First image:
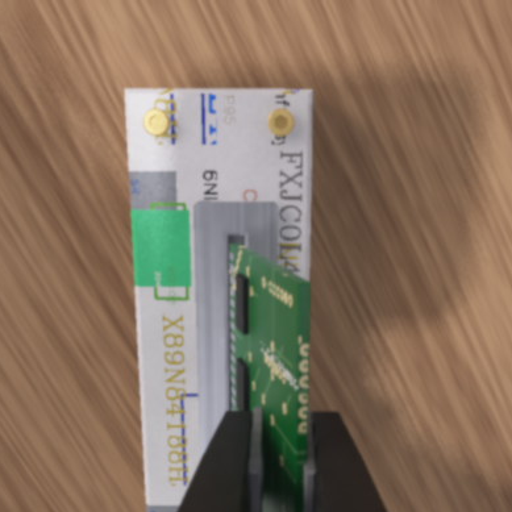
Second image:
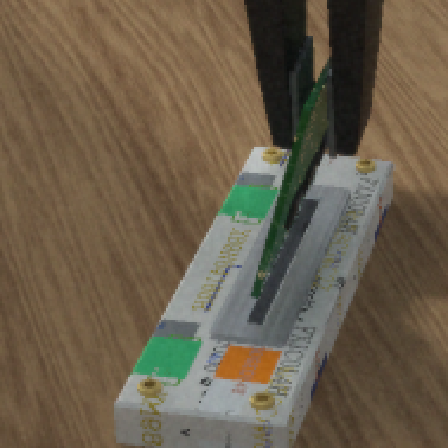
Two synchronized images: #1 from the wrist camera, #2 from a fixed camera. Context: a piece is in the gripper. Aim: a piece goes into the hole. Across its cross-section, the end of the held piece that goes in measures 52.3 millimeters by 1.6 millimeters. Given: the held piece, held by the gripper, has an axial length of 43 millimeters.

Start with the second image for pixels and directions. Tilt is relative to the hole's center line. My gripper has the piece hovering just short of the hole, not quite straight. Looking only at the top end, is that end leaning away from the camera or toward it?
Toward the camera.
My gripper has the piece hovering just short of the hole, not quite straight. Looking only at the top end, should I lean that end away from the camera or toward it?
Away from the camera.
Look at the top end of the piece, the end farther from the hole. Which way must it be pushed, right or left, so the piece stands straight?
Left
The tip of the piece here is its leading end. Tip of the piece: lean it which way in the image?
Right
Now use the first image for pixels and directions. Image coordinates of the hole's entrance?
(237, 379)
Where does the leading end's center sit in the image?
(235, 387)
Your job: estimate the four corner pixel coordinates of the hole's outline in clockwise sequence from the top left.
(226, 235), (244, 235), (246, 508), (230, 508)
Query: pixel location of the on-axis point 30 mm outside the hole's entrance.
(224, 438)
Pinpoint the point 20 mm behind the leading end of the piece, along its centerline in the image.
(260, 425)
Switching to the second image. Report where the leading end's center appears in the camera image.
(284, 234)
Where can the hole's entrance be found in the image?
(284, 256)
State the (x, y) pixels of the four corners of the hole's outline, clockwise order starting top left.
(305, 196), (320, 197), (261, 323), (245, 321)
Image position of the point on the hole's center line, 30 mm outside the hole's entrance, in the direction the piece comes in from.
(282, 122)
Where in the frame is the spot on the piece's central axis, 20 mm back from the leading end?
(307, 151)
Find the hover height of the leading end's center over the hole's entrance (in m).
0.0050
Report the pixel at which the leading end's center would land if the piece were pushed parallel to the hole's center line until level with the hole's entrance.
(284, 256)
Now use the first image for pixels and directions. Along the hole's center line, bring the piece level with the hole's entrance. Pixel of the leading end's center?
(237, 379)
